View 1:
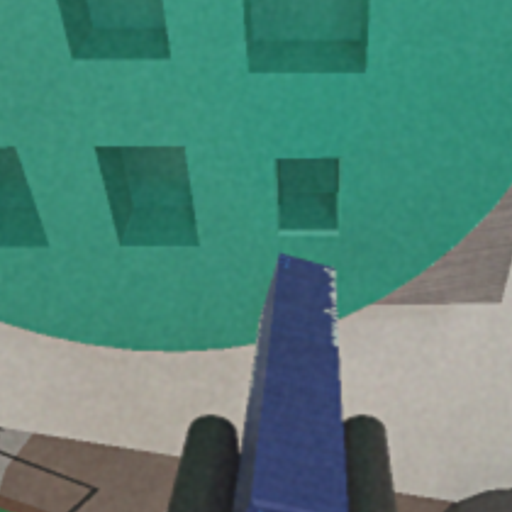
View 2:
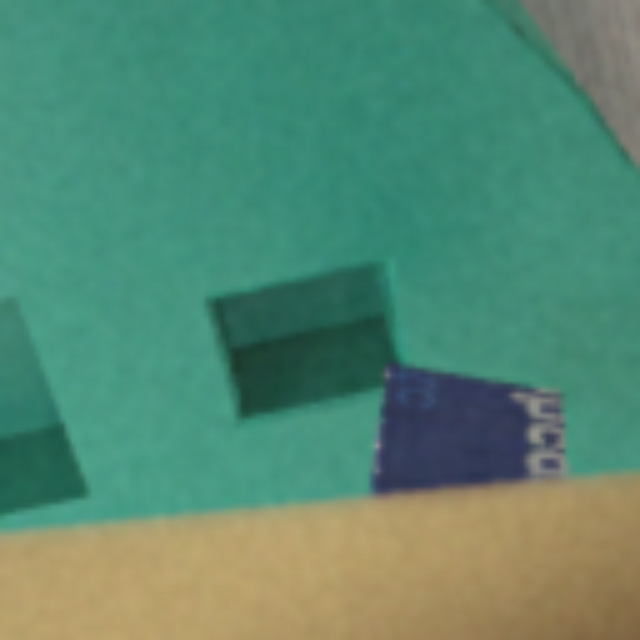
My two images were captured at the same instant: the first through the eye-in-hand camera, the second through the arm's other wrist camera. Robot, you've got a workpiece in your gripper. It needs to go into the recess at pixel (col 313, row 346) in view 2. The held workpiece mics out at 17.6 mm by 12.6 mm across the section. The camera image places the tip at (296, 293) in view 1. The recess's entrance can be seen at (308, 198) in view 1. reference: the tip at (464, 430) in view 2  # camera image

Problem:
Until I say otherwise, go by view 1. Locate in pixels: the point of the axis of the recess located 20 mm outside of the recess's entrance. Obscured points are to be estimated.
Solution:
(308, 249)

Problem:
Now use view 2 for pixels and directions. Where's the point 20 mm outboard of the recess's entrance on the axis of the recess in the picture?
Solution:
(335, 440)

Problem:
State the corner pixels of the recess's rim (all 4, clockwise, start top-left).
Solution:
(212, 302), (387, 264), (406, 386), (243, 422)

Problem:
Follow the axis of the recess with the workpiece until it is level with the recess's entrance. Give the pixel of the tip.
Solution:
(433, 345)

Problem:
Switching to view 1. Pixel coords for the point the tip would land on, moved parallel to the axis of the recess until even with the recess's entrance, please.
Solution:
(296, 245)

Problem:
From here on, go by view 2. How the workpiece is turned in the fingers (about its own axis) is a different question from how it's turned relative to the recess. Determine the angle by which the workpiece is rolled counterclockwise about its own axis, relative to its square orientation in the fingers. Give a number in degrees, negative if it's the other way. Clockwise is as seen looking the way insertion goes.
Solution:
-17.0

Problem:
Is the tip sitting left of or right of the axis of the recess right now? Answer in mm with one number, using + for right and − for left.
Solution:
12.8

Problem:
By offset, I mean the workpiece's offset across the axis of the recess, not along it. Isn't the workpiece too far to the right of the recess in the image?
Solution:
Yes

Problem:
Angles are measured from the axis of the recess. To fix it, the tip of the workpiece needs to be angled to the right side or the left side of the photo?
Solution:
It needs to be angled to the left side.

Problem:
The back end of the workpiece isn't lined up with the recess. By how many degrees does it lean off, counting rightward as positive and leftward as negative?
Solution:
-11.9°

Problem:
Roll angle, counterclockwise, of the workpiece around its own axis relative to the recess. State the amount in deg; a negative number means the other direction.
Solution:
-17.0

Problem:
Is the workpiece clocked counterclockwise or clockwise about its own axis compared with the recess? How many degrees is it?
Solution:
Clockwise, 17.0 degrees

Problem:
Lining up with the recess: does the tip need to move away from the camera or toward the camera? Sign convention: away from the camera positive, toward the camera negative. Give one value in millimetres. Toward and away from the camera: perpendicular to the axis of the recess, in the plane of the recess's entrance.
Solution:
-4.3

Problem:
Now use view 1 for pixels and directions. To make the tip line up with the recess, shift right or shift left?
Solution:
Right

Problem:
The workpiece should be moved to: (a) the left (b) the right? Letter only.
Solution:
b
